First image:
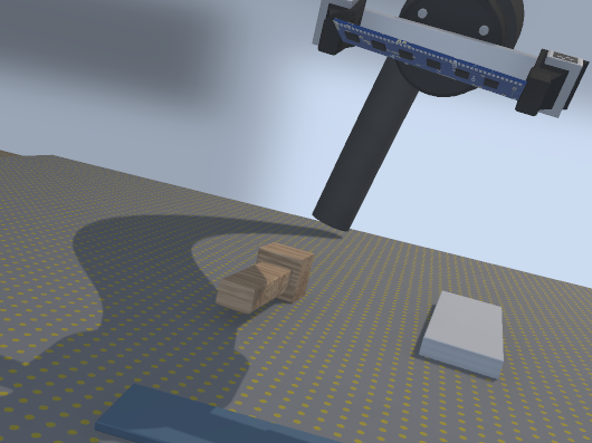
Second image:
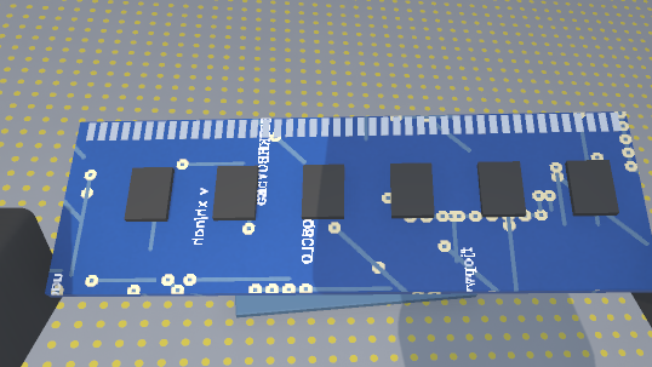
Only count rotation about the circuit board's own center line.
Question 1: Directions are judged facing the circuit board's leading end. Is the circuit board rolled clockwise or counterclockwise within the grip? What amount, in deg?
2° clockwise
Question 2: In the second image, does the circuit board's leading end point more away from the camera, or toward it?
Away
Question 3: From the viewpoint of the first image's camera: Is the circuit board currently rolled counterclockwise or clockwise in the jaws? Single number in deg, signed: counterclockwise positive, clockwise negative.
-2
